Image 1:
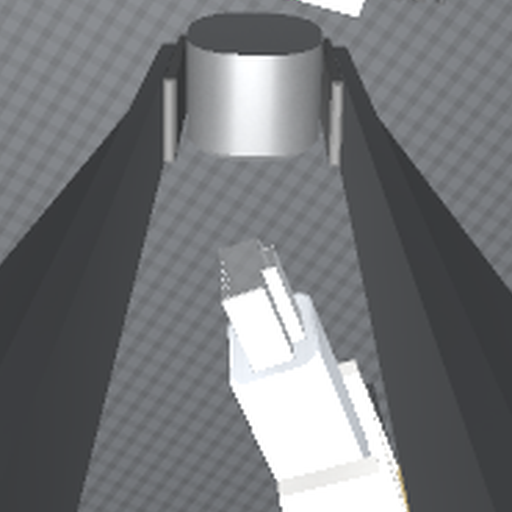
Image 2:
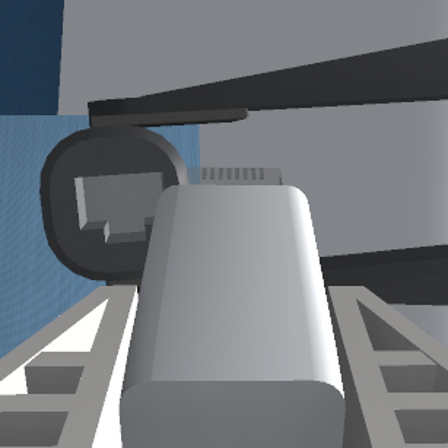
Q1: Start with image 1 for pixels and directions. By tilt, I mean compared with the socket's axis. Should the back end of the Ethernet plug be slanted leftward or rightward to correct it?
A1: It should be slanted leftward.

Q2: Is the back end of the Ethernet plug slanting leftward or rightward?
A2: It slants rightward.

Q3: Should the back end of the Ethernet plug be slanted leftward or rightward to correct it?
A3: It should be slanted leftward.

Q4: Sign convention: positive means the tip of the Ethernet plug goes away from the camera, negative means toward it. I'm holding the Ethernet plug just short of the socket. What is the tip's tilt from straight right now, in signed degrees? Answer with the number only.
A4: -8

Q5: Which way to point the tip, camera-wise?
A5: Away from the camera.

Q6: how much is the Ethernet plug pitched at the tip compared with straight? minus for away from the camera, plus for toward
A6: +8°

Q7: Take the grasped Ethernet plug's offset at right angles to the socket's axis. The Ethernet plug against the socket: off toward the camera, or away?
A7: toward the camera

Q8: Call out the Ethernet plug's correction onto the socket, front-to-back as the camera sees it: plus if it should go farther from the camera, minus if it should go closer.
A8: +14 mm

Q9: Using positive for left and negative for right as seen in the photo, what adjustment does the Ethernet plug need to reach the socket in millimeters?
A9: -1 mm

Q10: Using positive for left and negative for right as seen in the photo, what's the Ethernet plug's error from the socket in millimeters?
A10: +1 mm

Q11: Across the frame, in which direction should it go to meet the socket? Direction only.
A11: right
